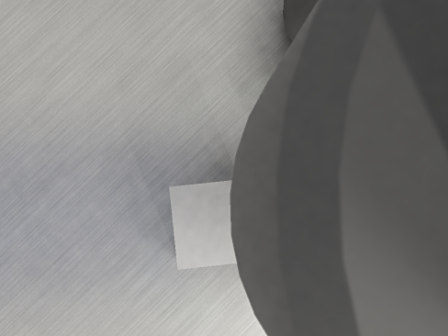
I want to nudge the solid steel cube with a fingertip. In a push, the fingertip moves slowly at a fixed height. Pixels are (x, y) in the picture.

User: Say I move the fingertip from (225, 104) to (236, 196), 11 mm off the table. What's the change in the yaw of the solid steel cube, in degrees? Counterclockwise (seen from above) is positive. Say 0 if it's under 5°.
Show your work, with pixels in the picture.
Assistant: In the picture, it goes mostly down.
The center of mass is at (212, 222).
The push's line passes right of the center of mass.
Pushing down, right of the center of mass, turns it clockwise.
Answer: -12
